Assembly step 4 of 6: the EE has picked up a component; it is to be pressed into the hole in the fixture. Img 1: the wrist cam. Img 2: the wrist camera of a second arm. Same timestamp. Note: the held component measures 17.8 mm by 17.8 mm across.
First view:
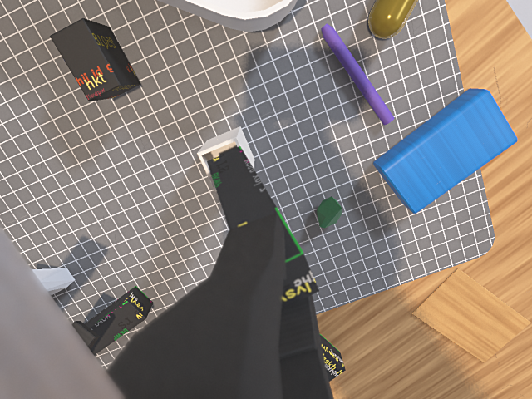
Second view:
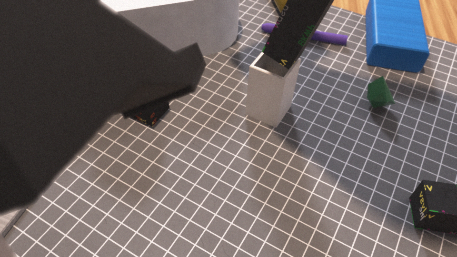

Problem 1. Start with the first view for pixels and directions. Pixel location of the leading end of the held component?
(230, 168)
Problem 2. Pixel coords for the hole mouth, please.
(225, 165)
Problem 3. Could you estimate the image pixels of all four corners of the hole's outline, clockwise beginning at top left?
(201, 155), (234, 141), (249, 174), (216, 187)
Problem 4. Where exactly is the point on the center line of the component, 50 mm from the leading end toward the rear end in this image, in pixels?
(254, 221)
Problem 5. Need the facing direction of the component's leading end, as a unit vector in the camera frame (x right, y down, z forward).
[-0.27, -0.47, 0.84]
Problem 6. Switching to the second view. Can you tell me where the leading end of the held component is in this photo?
(281, 54)
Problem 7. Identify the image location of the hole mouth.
(275, 62)
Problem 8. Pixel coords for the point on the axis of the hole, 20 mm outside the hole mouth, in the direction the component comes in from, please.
(280, 32)
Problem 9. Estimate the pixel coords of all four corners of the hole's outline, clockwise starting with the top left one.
(268, 48), (297, 58), (283, 77), (253, 65)
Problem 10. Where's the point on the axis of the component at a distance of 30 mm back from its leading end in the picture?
(306, 8)
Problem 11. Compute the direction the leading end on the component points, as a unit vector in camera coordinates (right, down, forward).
[-0.32, 0.62, 0.71]
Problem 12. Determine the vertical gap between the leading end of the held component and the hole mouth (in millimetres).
5 mm
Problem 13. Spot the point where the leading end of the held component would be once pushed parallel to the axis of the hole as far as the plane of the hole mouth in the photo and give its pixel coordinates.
(280, 60)
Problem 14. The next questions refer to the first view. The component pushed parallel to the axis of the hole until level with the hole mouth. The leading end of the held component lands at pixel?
(231, 166)
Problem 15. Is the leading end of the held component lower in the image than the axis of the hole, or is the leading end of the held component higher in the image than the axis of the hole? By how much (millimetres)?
lower, 1 mm
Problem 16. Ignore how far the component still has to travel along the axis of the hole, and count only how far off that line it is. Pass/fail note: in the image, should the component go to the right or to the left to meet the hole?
To the left
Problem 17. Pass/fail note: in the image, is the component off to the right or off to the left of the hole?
Off to the right
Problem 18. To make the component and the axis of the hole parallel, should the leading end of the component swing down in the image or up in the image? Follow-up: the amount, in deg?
down, 10 deg
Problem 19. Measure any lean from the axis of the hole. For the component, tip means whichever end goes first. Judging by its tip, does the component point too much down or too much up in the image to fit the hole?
up
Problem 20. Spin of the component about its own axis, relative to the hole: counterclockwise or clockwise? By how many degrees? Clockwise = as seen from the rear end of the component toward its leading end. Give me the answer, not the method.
0 deg
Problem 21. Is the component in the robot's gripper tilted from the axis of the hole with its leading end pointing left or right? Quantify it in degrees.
left, 14 deg
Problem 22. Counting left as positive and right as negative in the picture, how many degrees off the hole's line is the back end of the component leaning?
-14°
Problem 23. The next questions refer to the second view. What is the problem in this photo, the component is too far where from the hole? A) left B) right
B
